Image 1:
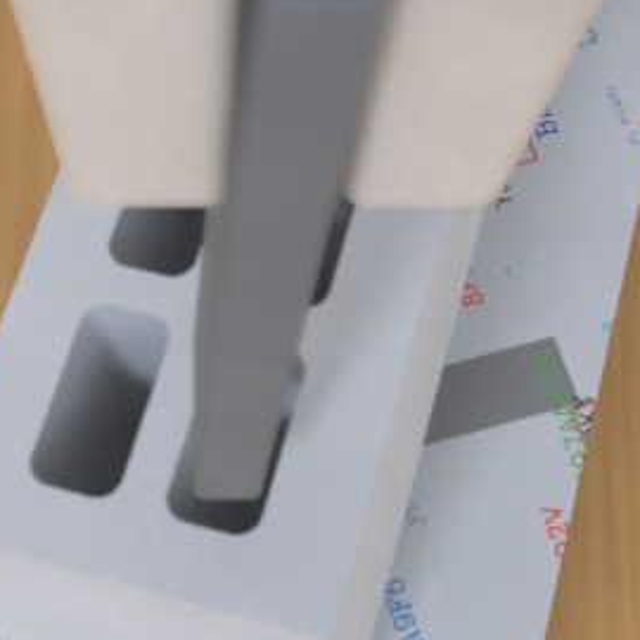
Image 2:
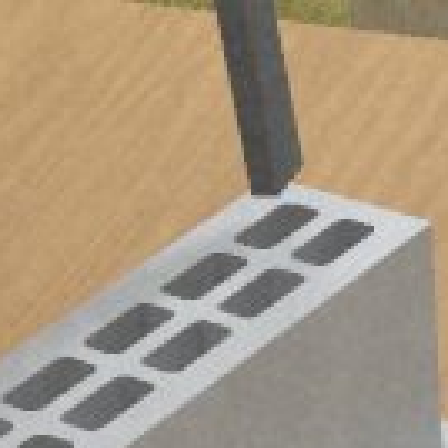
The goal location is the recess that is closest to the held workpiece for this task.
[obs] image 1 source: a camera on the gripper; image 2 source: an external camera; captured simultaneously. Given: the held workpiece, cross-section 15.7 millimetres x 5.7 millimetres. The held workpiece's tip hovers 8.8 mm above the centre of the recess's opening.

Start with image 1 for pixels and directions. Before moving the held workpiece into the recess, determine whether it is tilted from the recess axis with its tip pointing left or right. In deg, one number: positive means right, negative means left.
-6.8
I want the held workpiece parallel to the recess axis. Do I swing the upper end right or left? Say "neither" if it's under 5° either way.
left
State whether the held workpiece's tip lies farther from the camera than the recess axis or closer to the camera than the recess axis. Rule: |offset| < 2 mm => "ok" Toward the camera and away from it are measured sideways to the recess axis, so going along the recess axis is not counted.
ok
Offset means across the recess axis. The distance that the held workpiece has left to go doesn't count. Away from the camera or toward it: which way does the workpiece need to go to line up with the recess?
away
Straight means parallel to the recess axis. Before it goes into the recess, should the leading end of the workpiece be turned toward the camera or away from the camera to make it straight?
toward
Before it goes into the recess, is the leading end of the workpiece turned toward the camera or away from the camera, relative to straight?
away
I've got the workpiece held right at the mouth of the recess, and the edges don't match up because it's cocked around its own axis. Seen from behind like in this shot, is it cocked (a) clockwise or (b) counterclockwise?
b
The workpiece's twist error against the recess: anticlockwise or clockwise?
The twist error is anticlockwise.
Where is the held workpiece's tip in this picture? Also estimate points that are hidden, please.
(226, 411)
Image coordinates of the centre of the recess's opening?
(236, 433)
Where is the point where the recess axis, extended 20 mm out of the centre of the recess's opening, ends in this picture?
(221, 341)
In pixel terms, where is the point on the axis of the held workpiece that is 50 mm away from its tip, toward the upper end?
(275, 125)
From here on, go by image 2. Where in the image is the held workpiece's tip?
(277, 181)
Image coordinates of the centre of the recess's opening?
(276, 225)
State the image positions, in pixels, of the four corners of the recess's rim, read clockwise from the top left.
(229, 240), (286, 201), (324, 211), (267, 251)
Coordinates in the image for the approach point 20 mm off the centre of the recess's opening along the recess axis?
(269, 130)
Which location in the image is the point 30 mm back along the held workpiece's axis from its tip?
(249, 30)
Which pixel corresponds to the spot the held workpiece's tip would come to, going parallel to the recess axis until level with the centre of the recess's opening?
(281, 222)
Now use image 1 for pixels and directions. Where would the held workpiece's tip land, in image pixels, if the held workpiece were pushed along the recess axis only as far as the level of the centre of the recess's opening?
(233, 448)
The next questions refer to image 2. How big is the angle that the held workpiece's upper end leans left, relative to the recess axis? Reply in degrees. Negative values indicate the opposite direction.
+5.9
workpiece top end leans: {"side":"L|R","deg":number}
{"side":"L","deg":5.9}
